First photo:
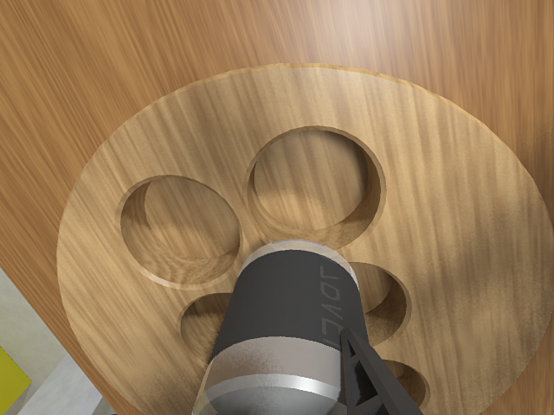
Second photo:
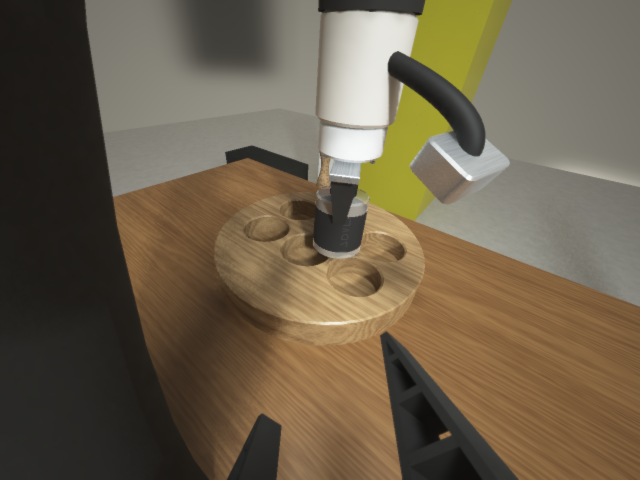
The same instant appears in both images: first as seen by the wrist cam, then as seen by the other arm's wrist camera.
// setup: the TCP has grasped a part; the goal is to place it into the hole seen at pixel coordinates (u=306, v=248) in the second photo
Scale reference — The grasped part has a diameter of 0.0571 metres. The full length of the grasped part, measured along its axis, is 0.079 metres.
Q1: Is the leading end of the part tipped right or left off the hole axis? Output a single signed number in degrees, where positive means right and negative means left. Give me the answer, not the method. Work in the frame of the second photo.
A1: 0
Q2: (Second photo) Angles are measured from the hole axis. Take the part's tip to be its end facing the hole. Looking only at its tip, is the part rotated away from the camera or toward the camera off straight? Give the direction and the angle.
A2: Toward the camera, 4°
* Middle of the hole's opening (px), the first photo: [348, 313]
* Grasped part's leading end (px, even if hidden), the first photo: [296, 286]
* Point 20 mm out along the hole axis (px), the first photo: [355, 343]
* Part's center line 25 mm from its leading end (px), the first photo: [293, 328]
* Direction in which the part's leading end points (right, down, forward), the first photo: [0.12, -0.45, 0.88]
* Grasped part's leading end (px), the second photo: [336, 245]
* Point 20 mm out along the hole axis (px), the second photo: [306, 235]
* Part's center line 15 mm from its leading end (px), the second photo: [337, 235]
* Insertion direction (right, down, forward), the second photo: [-0.06, 0.79, 0.61]
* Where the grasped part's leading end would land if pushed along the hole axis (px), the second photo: [335, 251]
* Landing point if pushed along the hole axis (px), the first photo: [296, 275]
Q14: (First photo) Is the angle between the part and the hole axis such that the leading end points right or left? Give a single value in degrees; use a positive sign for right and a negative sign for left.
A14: 3
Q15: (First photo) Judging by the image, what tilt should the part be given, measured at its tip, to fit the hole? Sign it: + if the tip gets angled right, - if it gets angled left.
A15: -3°
